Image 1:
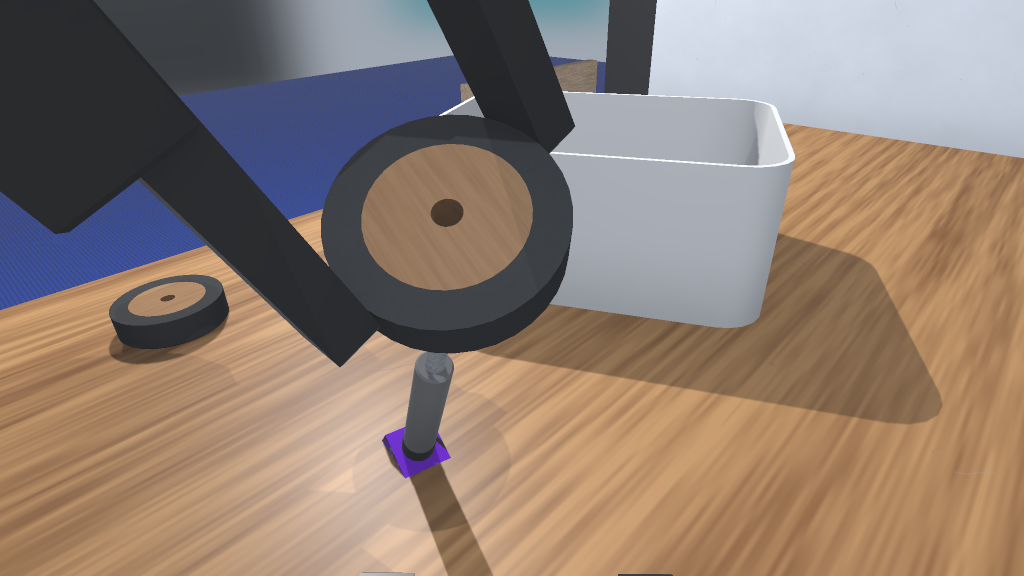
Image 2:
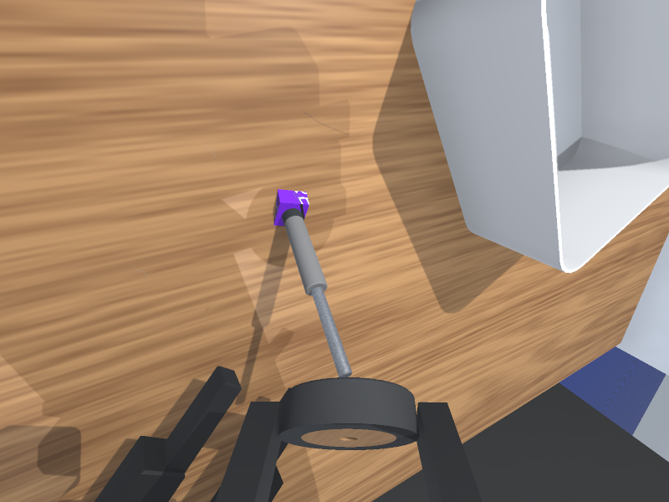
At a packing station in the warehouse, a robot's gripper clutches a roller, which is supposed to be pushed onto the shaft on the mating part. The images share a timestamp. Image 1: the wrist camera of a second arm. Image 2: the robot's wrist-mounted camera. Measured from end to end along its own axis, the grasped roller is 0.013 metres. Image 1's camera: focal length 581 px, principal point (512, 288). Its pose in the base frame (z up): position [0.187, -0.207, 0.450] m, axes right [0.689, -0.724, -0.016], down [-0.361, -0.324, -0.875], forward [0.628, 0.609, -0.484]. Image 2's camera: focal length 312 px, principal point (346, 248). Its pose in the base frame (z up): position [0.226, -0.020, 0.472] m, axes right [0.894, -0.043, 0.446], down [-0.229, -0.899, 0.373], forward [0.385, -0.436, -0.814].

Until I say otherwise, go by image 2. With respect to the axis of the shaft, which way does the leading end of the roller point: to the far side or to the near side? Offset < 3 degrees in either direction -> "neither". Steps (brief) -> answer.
If it were straight, the roller would be seen about 77° from end-on
It's seen about 75° from end-on
Its rear end leans 77 - 75 = 2° to the near side, so its leading end points to the far side
Answer: neither
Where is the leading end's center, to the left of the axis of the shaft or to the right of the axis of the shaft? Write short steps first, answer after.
Leading end at (348, 398), shaft at (346, 376)
Gap along the axis ≈ 8.0 mm
Pushed straight on, it lands at (341, 377)
Its miss has a component of 4.4 px left
Scale that way ≈ 2.59 px/mm
Offset = 4.4 / 2.59 = 1.7 mm
Answer: Left
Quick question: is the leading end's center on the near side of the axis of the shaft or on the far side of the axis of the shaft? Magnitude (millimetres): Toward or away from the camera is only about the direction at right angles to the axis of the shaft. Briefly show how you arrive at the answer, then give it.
Image 2: leading end at (348, 398), shaft at (346, 376)
Image 1: leading end at (454, 246), shaft at (455, 267)
Let g be the gap along the axis, d the offset away from image 2's camera, and s the offset to the right in image 2
s ≈ -1.7 mm
In image 2 it looks 7.6 mm out along the axis: 0.96 g + 0.28 d = 7.6
In image 1 it looks -1.0 mm across the axis (right is positive): 0.89 d + 0.46 s = -1.0
Solving: g = 8.0 mm, d = -0.2 mm
Answer: 0.2 mm to the near side
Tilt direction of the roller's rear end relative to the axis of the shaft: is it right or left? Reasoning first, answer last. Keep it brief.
Leading end at (348, 398)
10 mm back along its center line: (348, 428)
If it were straight, that would be at (358, 427)
The difference has a component of 9.6 px left
At about 2.87 px/mm, that's 9.6 / 2.87 = 3.3 mm
Its rear end leans asin(3.3 / 10) = 19° that way, so its leading end points right
Answer: Left
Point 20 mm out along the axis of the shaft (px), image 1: (468, 200)
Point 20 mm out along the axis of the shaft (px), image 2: (364, 431)
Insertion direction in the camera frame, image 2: [-0.33, -0.73, 0.60]
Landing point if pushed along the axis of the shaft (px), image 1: (449, 270)
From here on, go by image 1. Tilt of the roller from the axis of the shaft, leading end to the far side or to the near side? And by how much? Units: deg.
16 degrees to the far side
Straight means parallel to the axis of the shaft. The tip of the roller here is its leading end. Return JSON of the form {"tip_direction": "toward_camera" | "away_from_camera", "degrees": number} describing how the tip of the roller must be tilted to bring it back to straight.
{"tip_direction": "toward_camera", "degrees": 16}
